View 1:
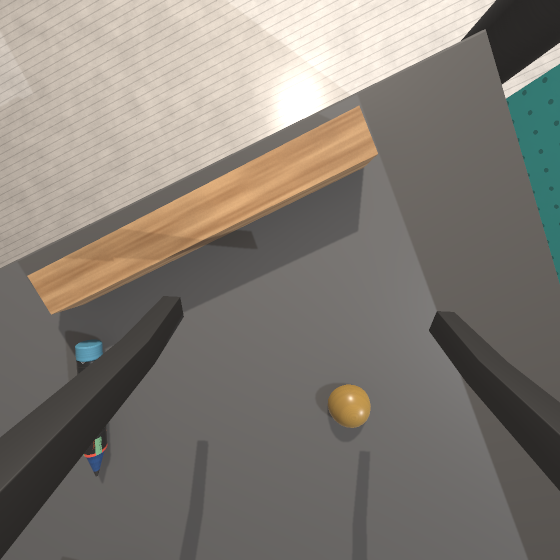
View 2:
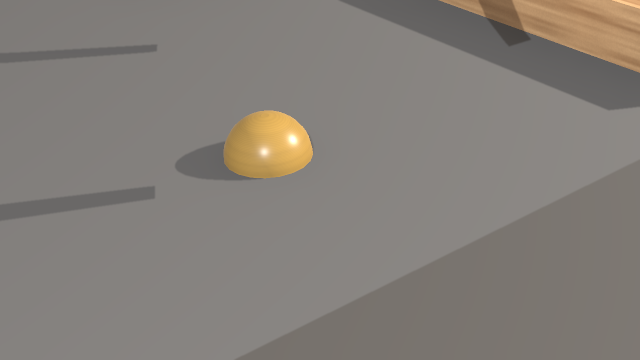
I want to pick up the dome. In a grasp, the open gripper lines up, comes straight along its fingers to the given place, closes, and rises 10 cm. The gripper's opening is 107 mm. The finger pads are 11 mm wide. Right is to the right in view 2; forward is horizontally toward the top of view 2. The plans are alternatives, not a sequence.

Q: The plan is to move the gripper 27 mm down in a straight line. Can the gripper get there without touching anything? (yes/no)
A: yes

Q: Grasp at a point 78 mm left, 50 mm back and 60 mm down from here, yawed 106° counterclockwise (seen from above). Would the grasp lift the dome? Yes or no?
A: No

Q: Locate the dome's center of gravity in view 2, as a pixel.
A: (267, 140)

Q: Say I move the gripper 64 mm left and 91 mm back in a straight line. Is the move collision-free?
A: Yes

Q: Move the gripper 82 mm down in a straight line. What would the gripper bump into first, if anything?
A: The table
